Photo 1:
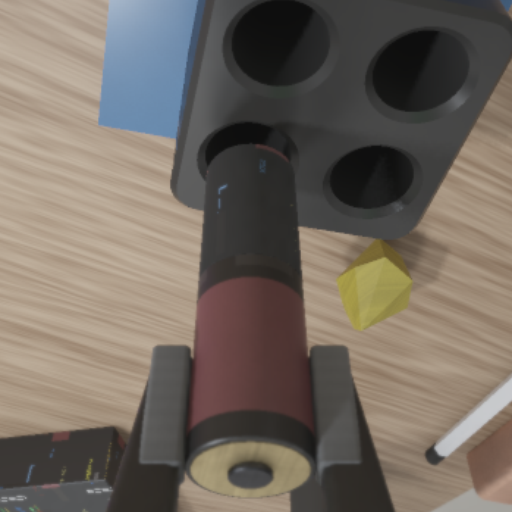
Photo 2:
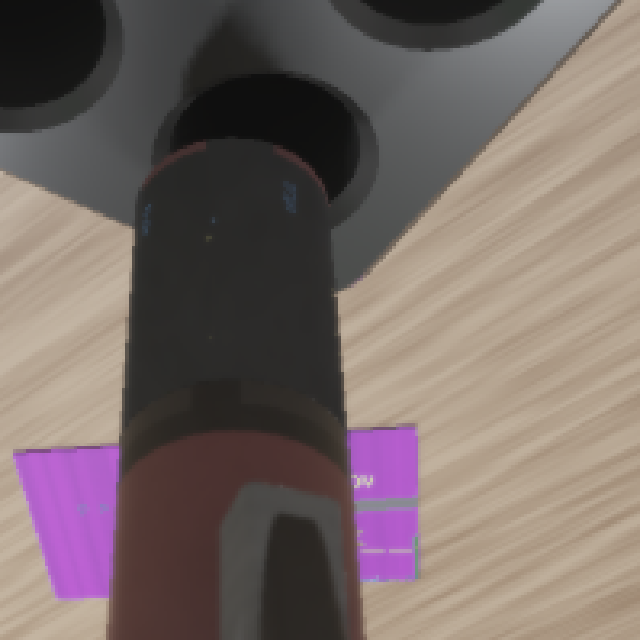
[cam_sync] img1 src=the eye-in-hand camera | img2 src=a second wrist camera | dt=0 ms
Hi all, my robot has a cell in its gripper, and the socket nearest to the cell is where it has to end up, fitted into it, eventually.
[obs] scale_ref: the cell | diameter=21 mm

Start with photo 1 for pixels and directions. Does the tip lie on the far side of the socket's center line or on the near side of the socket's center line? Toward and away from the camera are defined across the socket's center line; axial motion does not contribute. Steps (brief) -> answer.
Photo 1: tip at (250, 177), socket at (248, 162)
Photo 2: tip at (232, 212), socket at (265, 162)
Let g be the gap along the axis, d the offset away from photo 1's camera, and s the offset to the right in photo 1
s ≈ 0.6 mm
In photo 1 it looks 3.6 mm out along the axis: 0.64 g + 0.76 d = 3.6
In photo 2 it looks -3.8 mm across the axis (right is positive): 0.93 d + 0.37 s = -3.8
Solving: g = 10.8 mm, d = -4.3 mm
Answer: near side
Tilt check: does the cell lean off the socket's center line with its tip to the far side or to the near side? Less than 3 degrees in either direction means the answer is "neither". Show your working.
Tip at (250, 177)
50 mm back along its center line: (250, 360)
If it were straight, that would be at (250, 360)
The difference has a component of 0.0 px to the near side
At about 3.15 px/mm, that's 0.0 / 3.15 = 0.0 mm
Its tail end leans asin(0.0 / 50) = 0° that way
Answer: neither
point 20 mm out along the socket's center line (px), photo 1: (248, 217)
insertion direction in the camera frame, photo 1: [0.00, -0.66, 0.75]
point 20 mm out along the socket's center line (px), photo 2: (270, 285)
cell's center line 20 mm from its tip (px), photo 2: (233, 347)
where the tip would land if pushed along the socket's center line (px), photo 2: (231, 149)
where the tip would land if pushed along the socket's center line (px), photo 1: (250, 148)
